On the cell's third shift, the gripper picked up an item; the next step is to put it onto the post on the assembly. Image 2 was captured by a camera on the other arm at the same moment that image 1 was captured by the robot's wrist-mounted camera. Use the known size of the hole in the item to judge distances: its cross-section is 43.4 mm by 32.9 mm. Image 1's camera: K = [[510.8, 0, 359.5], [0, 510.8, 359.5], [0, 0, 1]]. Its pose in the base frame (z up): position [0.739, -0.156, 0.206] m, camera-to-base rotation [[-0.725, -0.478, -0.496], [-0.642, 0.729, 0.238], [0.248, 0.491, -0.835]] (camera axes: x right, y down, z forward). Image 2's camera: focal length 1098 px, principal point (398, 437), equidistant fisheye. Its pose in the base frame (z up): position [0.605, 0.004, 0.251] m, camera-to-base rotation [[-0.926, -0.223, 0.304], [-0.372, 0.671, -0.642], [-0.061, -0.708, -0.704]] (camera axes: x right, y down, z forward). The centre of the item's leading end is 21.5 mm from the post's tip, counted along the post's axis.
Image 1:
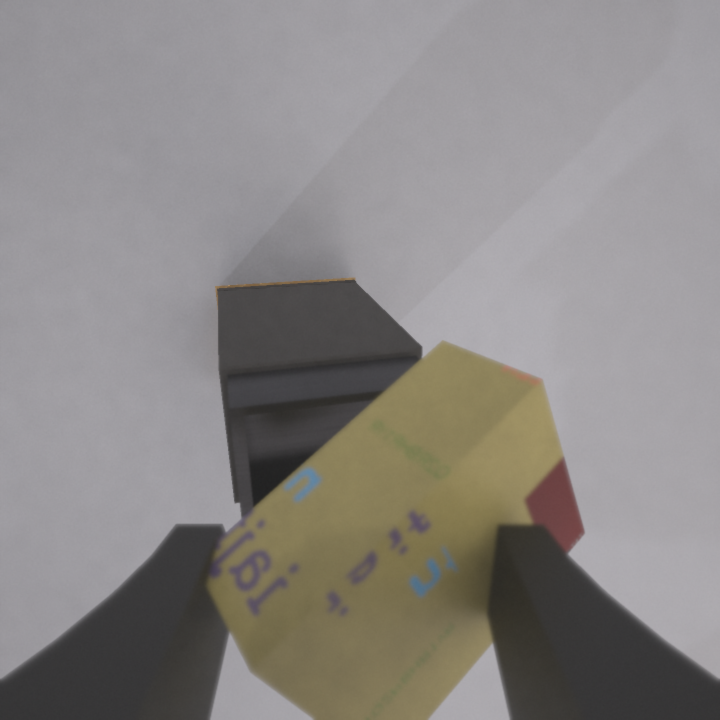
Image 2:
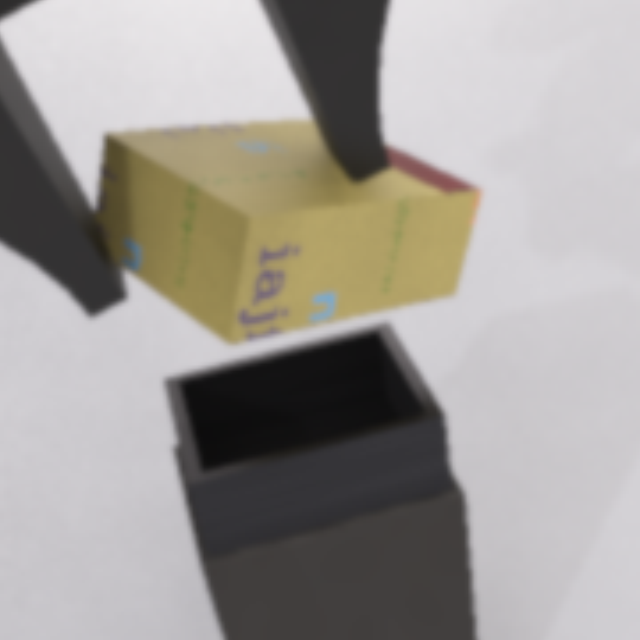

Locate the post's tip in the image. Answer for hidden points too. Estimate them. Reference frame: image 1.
(342, 464)
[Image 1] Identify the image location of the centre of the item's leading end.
(377, 511)
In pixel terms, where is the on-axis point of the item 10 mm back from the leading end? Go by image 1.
(415, 546)
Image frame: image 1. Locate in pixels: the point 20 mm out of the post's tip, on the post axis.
(368, 529)
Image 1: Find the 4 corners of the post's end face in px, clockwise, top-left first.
(228, 408), (443, 383), (434, 510), (244, 543)
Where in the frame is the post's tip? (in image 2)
(296, 395)
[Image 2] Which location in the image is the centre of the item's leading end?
(276, 270)
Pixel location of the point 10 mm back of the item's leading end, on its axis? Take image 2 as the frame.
(286, 213)
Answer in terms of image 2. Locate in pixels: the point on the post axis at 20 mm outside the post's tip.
(276, 293)
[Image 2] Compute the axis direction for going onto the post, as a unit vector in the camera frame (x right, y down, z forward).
[0.10, 0.79, 0.61]
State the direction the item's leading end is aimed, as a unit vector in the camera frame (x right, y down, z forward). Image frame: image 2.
[-0.21, 0.84, 0.50]
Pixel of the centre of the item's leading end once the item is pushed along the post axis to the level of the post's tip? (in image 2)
(296, 379)
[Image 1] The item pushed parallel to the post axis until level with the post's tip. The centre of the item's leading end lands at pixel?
(347, 443)
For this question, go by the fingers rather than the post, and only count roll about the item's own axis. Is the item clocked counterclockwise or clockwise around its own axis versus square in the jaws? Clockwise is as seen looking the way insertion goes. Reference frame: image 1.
counterclockwise
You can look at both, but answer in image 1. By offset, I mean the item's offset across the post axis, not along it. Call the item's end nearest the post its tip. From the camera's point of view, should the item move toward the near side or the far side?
Toward the far side.
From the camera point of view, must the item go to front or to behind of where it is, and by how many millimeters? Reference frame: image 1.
To behind, 4.2 mm
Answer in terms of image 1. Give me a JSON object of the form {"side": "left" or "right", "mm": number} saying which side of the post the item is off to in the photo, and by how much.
{"side": "right", "mm": 2.6}
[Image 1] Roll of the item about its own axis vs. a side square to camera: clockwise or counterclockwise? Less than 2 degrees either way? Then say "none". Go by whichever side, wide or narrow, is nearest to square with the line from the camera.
clockwise
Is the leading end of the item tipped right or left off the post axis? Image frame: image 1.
left
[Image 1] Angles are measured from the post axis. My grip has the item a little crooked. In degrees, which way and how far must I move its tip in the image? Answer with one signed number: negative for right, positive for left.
-19°
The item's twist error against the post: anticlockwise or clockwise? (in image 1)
The twist error is anticlockwise.
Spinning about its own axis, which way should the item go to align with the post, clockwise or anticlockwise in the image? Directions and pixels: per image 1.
It should go clockwise.
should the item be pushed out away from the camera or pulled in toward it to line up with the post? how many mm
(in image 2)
pulled in toward the camera, 4.9 mm
